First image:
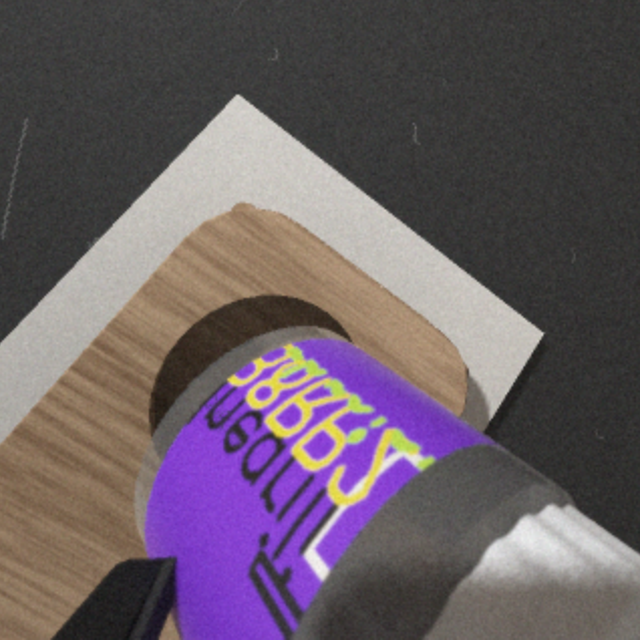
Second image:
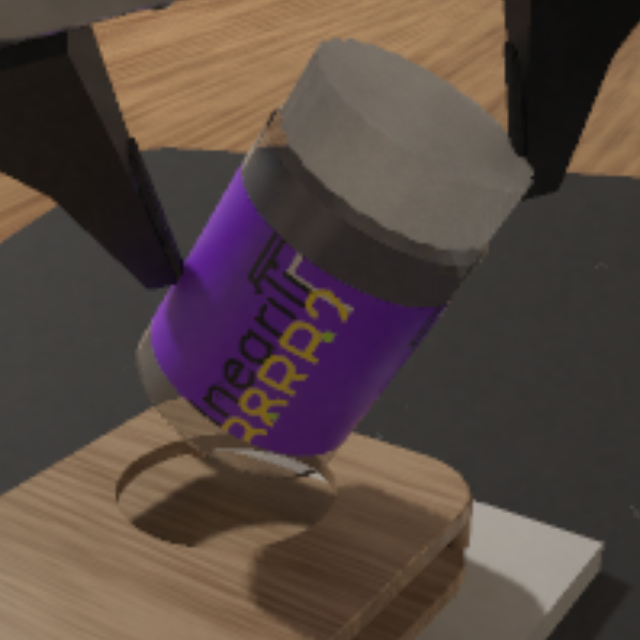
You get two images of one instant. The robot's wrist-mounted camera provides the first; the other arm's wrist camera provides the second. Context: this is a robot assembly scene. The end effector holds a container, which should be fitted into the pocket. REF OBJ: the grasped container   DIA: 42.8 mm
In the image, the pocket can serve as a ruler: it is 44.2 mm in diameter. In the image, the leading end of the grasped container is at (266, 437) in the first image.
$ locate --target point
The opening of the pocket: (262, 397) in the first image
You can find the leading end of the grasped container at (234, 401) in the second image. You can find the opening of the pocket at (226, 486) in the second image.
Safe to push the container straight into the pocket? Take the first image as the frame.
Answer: No. Swing the container's rear end 30° to the left and 8° toward the viewer, pivoting on its leading end. Move the container 2 mm to the left. Then slide it straight in.
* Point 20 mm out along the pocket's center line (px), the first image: (253, 436)
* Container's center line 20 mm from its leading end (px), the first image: (321, 503)
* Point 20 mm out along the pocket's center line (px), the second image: (223, 397)
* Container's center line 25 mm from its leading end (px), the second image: (297, 305)
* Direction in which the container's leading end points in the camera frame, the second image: [-0.46, 0.70, 0.55]
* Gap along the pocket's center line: 20 mm
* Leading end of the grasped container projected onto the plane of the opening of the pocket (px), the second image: (237, 488)
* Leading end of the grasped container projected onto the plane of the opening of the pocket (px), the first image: (272, 399)
